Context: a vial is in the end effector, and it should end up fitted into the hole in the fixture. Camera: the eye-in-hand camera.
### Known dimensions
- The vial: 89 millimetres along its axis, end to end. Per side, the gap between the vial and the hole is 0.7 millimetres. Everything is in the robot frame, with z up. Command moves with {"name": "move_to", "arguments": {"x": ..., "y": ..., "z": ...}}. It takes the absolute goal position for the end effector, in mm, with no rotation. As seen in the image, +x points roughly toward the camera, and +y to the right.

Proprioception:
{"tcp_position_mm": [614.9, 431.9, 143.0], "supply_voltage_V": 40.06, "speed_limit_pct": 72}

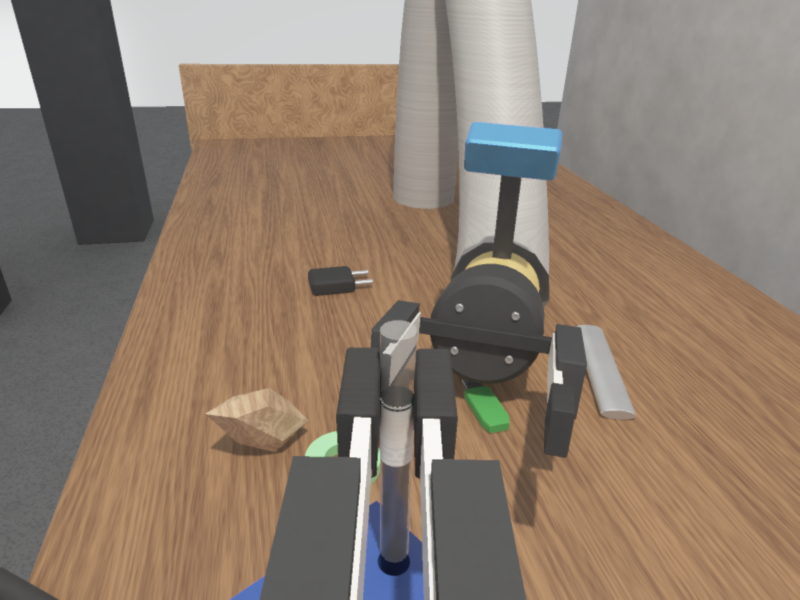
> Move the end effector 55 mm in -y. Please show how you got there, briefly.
Now at [614.9, 431.9, 143.0]
Move by [0.0, -55.0, 0.0]
x: 614.9 + 0.0 = 614.9
y: 431.9 - 55.0 = 376.9
z: 143.0 + 0.0 = 143.0
Answer: {"name": "move_to", "arguments": {"x": 614.9, "y": 376.9, "z": 143.0}}
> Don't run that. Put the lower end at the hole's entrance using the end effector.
{"name": "move_to", "arguments": {"x": 618.7, "y": 432.4, "z": 142.8}}
